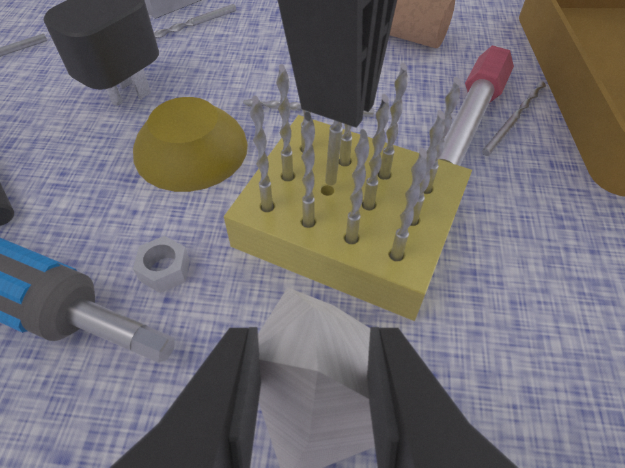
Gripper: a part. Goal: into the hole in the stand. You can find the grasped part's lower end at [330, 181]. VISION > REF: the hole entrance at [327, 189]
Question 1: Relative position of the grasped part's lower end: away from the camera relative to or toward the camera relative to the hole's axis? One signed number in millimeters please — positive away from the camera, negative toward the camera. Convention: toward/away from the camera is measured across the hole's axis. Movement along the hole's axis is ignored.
0

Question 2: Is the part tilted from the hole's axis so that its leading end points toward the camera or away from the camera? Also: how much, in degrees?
6° away

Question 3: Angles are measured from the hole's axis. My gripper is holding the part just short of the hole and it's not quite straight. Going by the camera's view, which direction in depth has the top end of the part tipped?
Toward the camera

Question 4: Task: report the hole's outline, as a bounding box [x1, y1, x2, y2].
[320, 184, 334, 194]

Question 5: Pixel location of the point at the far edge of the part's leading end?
[331, 177]

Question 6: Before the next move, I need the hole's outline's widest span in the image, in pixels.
14

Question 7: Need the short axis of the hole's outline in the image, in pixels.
10

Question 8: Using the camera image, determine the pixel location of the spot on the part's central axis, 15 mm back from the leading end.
[333, 153]

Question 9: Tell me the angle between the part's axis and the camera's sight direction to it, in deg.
37

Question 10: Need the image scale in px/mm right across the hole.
2.8

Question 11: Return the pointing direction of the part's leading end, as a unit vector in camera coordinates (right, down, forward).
[-0.03, 0.50, 0.87]

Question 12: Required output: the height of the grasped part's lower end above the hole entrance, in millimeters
5

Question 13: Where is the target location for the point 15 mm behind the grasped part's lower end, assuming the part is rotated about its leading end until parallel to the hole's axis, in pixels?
[332, 149]

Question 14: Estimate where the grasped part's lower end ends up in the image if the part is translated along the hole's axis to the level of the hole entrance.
[330, 190]

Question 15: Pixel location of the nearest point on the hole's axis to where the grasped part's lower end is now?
[327, 180]
